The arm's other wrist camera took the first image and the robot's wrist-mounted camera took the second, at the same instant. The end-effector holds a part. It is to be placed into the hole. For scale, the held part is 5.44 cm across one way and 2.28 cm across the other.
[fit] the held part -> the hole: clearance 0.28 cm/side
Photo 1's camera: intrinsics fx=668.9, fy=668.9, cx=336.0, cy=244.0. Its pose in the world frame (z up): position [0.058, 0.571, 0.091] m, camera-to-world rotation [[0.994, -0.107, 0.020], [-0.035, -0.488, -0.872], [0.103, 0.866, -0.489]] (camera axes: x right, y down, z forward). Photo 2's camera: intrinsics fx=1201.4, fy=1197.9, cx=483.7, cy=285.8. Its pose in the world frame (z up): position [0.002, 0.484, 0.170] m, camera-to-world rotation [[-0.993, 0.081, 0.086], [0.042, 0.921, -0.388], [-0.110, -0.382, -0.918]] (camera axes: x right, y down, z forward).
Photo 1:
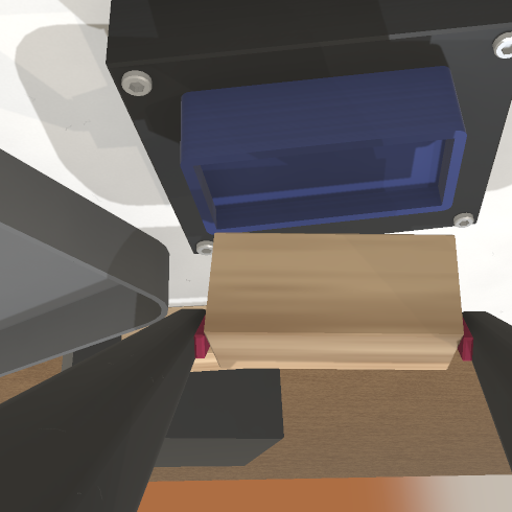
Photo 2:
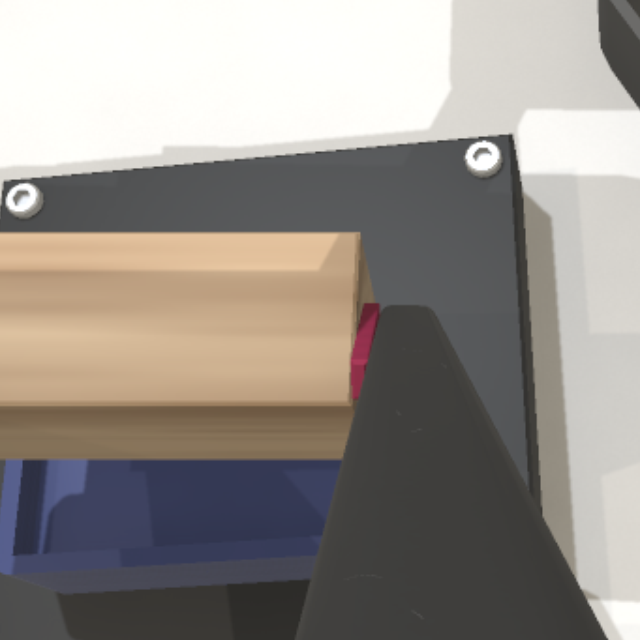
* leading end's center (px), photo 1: (334,255)
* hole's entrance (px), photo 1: (327,187)
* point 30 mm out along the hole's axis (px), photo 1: (340,297)
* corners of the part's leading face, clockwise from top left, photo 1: (216,232), (452,234), (438,276), (229,274)
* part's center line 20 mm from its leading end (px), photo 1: (333,333)
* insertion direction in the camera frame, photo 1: [-0.10, -0.87, 0.49]
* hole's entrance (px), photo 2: (213,448)
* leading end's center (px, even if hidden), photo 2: (178,381)
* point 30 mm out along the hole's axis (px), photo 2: (139,388)
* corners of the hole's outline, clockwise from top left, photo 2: (32,374), (408,344), (412,530), (12,555)
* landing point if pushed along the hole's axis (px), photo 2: (215,414)
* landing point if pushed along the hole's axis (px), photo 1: (328,199)

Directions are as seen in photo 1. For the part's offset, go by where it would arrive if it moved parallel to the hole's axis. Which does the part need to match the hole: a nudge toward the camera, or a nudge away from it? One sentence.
It needs a nudge toward the camera.

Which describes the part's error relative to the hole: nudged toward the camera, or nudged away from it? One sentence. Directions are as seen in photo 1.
It's nudged away from the camera.

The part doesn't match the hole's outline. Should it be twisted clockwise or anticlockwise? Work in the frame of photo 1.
anticlockwise

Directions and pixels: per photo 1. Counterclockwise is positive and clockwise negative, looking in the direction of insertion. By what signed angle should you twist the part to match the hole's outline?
+2°

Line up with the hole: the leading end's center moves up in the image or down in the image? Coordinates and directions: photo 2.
down

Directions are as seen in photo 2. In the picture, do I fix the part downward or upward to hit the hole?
Fix it downward in the picture.
